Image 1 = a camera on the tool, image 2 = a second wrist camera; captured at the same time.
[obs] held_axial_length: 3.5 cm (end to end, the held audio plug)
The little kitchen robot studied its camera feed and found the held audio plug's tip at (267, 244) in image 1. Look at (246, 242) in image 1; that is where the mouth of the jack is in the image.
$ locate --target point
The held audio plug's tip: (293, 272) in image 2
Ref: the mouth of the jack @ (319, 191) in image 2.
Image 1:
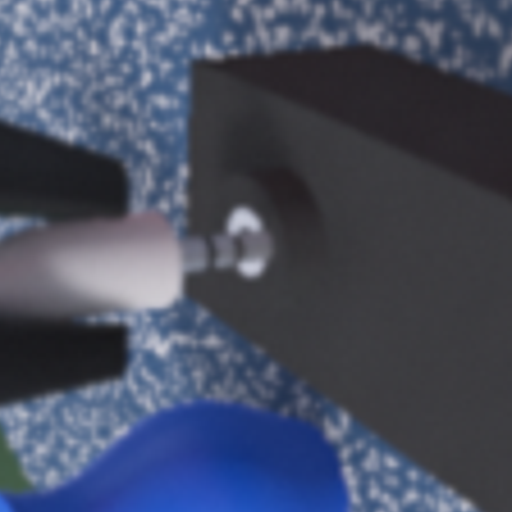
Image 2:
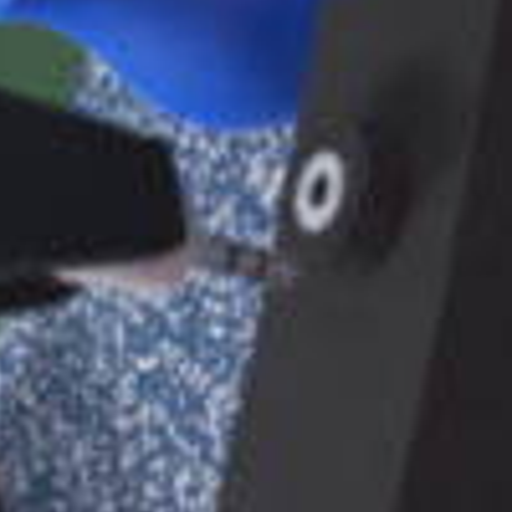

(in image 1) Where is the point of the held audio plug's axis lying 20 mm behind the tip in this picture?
(106, 265)
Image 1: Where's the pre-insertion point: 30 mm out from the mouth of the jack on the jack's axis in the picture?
(11, 283)
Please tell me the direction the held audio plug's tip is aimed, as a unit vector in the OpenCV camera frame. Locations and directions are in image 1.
[0.91, -0.15, 0.39]
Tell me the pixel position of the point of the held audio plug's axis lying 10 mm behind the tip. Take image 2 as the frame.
(207, 252)
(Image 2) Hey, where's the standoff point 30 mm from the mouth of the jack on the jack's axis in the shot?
(50, 120)
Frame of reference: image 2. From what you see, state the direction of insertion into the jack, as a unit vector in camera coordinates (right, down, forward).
[0.91, 0.18, 0.37]
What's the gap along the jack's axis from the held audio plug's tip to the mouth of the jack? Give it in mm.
3 mm
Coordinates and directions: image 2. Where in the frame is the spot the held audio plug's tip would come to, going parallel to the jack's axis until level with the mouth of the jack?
(319, 278)
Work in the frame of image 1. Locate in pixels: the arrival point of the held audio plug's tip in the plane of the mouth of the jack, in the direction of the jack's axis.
(290, 240)
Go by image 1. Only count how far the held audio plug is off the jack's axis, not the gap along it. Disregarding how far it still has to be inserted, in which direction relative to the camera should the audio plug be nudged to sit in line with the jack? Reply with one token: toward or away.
away
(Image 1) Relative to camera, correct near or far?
Far
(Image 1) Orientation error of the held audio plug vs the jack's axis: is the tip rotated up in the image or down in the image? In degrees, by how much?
2° down
